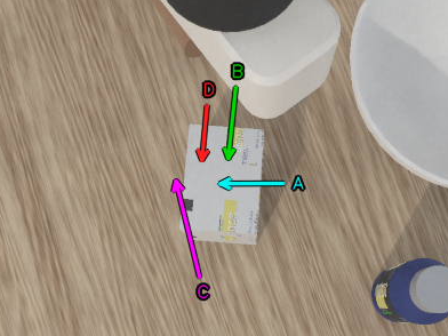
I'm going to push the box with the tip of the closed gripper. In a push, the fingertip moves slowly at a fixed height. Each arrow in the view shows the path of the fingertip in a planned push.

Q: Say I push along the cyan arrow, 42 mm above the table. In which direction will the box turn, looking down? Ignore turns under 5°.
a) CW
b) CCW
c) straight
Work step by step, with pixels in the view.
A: The push goes from [283, 183] to [220, 183].
In the view, it goes mostly left.
The center of mass is at [224, 188]. Projected to the push's height, it's at [223, 183].
The push's line passes through the center of mass.
Pushing left, through the center of mass, slides it with almost no turn.
Answer: c
